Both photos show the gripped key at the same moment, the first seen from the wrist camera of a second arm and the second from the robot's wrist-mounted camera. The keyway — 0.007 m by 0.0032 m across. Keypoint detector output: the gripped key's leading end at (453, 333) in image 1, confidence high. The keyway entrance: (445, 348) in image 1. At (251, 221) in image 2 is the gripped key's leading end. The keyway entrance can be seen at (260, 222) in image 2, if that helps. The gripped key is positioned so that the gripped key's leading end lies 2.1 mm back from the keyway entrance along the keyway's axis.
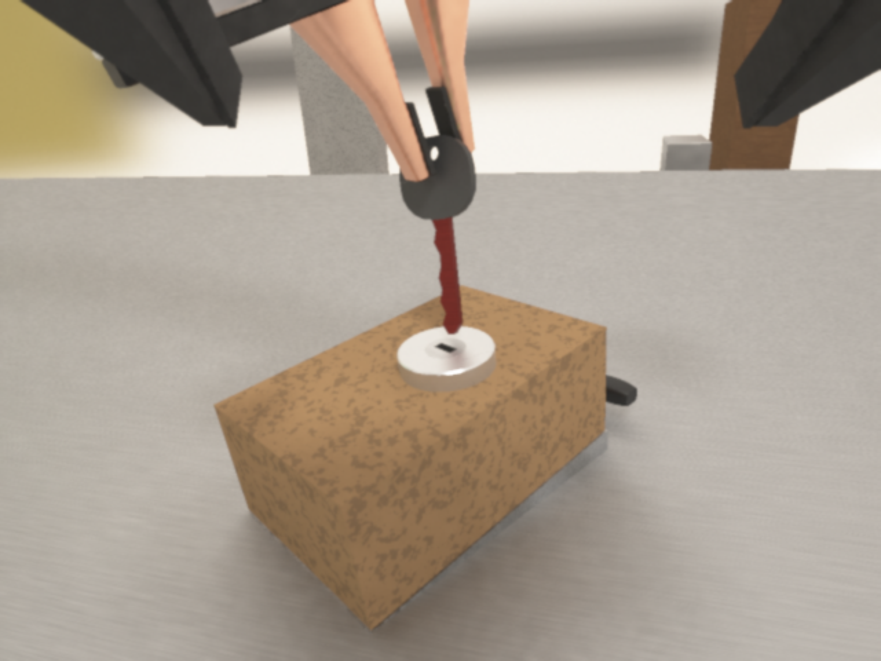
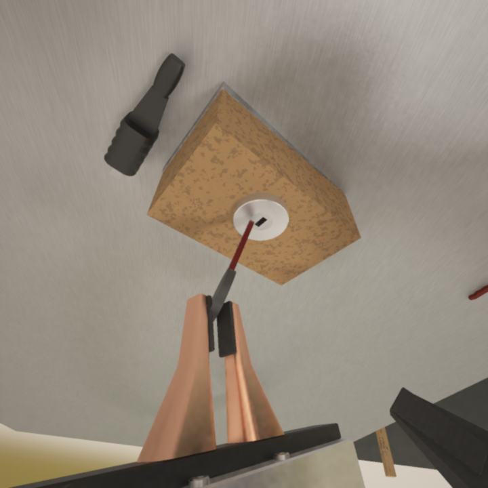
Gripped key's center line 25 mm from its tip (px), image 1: (444, 249)
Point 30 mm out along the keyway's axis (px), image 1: (433, 251)
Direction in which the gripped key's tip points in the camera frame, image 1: [0.11, 0.98, 0.16]
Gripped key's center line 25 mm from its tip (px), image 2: (235, 258)
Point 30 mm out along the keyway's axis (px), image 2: (262, 267)
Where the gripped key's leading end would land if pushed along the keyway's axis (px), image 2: (251, 219)
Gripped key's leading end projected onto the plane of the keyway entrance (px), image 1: (453, 340)
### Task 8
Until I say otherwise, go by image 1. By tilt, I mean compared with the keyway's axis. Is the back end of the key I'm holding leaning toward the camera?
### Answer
No.
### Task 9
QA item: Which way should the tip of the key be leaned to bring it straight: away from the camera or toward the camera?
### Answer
The tip should be leaned 17° away from the camera.
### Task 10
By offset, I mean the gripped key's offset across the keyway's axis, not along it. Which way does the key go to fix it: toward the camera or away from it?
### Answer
Toward the camera, 4.5 mm.
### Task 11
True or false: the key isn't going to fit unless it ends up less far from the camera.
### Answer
True
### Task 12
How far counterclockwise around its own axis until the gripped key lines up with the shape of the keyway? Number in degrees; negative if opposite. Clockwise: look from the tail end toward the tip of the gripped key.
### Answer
-20
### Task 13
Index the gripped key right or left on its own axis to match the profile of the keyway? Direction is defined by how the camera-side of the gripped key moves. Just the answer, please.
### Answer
Left
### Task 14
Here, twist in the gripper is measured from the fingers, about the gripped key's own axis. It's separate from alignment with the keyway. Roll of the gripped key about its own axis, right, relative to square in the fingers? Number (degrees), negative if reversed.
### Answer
31
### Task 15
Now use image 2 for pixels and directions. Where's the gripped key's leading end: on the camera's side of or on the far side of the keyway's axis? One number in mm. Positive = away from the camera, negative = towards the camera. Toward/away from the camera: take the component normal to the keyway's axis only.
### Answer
-2.2
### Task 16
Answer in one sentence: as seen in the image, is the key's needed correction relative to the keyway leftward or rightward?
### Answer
Its needed correction is rightward.
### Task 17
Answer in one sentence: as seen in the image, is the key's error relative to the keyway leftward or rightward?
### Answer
Its error is leftward.
